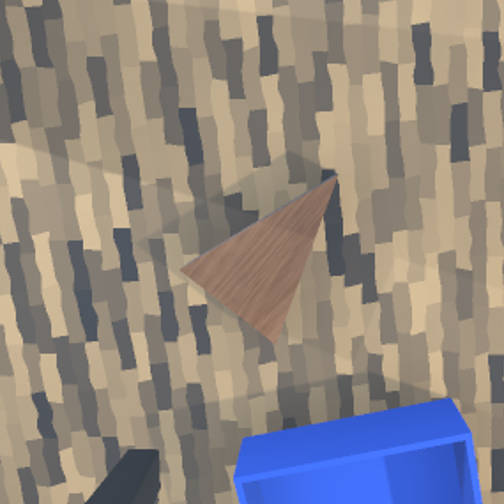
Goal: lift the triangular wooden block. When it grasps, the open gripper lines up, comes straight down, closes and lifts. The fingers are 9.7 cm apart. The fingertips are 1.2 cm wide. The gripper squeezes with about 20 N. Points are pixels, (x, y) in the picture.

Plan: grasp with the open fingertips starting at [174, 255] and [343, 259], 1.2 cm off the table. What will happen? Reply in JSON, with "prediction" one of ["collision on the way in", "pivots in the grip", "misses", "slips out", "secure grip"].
{"prediction": "secure grip"}
